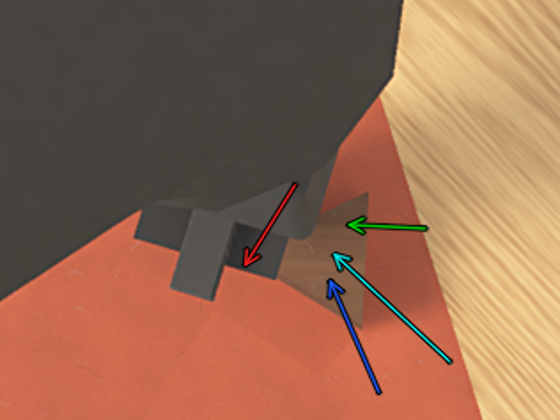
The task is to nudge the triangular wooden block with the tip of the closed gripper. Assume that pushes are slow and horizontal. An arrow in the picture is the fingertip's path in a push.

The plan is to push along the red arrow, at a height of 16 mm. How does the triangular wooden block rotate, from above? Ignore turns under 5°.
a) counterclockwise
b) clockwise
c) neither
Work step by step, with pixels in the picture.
The push goes from [295, 184] to [245, 264].
In the picture, it goes mostly down.
The center of mass is at [325, 260].
The push's line passes left of the center of mass.
Pushing down, left of the center of mass, turns it counterclockwise.
Answer: a
